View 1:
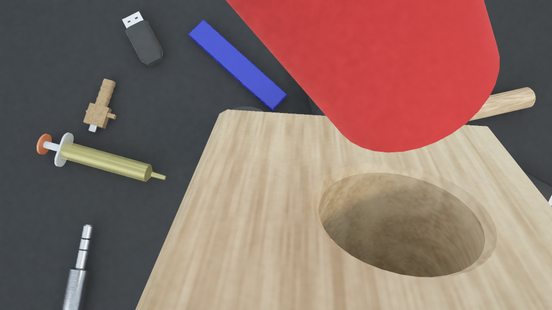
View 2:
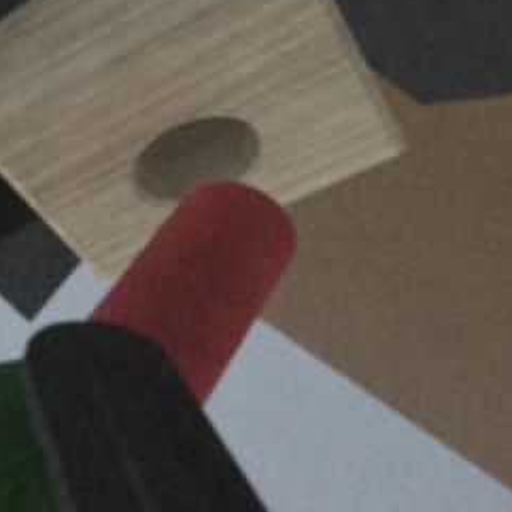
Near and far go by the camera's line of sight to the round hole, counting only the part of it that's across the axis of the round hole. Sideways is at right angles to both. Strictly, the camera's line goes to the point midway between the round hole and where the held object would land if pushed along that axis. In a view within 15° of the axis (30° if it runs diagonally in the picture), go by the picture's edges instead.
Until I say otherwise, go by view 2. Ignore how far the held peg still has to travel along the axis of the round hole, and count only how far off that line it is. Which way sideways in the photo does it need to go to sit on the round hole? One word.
left

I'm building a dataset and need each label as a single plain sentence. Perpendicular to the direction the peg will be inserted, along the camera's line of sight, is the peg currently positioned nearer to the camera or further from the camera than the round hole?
It is positioned nearer to the camera.

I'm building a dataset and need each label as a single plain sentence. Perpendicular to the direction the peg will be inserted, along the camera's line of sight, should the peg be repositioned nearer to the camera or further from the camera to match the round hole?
It should be repositioned further from the camera.

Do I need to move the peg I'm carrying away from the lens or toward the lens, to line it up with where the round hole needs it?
I need to move it away from the lens.

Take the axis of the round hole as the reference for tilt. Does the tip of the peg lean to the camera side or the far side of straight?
It leans to the far side, by 34°.

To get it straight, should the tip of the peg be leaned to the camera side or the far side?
Lean it 34° to the camera side.

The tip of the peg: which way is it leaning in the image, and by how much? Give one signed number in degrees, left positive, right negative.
-27°

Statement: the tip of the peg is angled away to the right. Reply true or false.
true

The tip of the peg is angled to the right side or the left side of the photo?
It is angled to the right side.
